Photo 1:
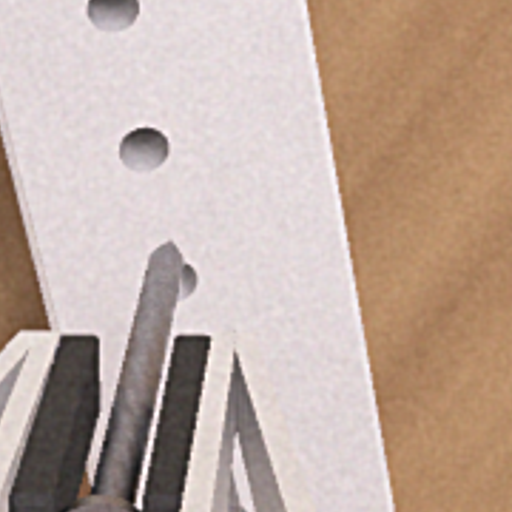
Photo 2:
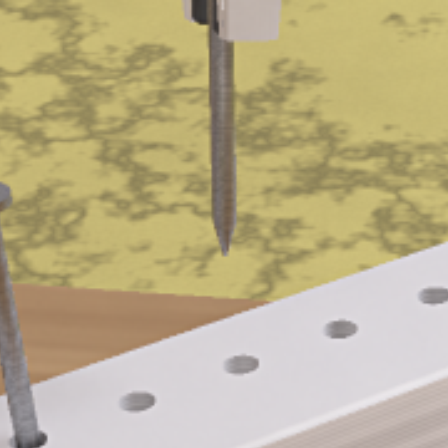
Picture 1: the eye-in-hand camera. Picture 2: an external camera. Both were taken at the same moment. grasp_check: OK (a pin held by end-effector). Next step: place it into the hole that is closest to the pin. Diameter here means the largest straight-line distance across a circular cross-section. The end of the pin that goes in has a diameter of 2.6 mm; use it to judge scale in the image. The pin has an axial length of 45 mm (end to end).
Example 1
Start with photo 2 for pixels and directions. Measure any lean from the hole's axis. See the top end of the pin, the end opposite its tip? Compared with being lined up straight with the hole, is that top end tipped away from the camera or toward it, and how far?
Away from the camera, 14 degrees.
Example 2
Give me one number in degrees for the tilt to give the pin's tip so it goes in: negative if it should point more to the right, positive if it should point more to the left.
-6°
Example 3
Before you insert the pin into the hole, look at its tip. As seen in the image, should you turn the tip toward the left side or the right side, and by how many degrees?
The right side, 6 degrees
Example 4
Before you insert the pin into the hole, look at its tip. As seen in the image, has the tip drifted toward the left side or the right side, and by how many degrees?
The left side, 6 degrees
